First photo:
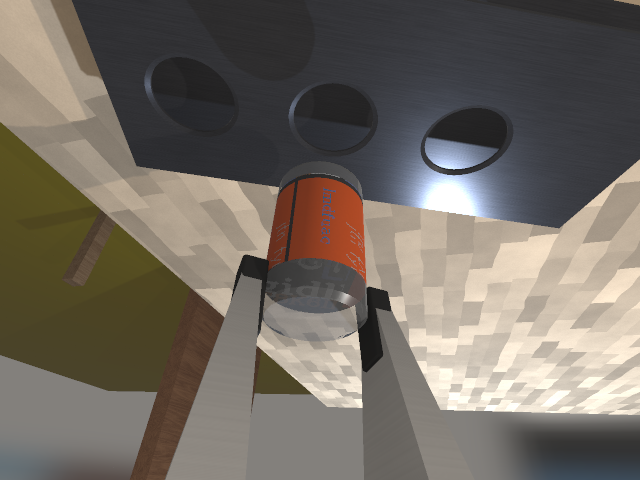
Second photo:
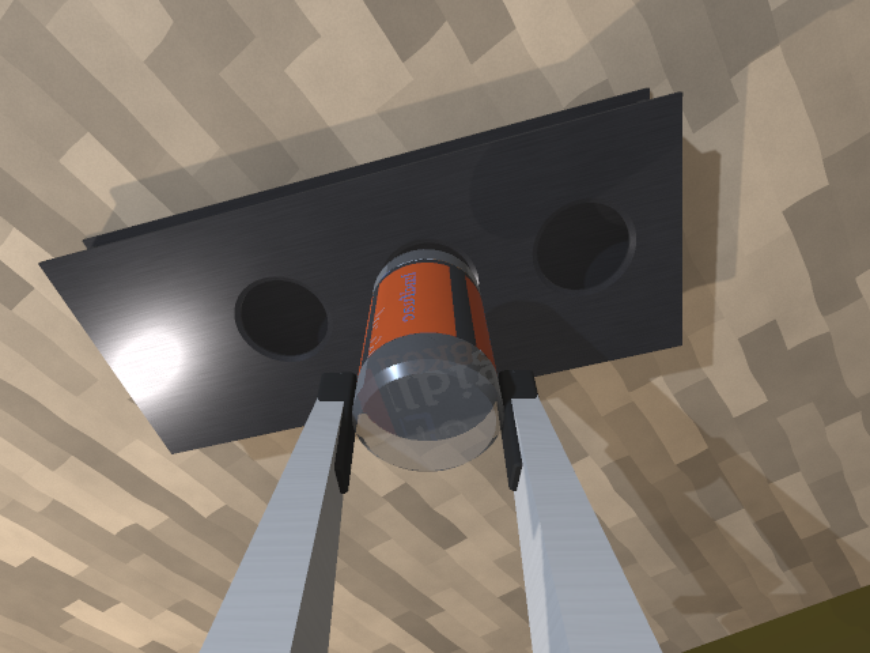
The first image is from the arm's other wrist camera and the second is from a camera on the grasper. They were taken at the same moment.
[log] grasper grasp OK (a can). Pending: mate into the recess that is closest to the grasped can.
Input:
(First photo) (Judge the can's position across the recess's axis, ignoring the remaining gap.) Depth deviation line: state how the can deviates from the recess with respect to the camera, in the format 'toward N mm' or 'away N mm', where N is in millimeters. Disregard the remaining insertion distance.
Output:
away 10.8 mm
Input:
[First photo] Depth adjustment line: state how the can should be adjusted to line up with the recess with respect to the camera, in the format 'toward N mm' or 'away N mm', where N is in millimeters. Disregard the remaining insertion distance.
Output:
toward 10.8 mm
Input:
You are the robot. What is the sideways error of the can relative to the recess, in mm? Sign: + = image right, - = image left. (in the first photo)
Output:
-2.7 mm
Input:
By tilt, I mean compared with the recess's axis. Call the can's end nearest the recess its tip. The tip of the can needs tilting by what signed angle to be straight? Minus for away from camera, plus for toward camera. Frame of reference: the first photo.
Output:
+4°
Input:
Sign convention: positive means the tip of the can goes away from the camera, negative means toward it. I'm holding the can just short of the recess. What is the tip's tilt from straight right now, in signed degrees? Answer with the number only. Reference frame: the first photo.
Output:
4
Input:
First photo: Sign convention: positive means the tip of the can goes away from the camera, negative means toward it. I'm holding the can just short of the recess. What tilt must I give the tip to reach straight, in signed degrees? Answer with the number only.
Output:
-4
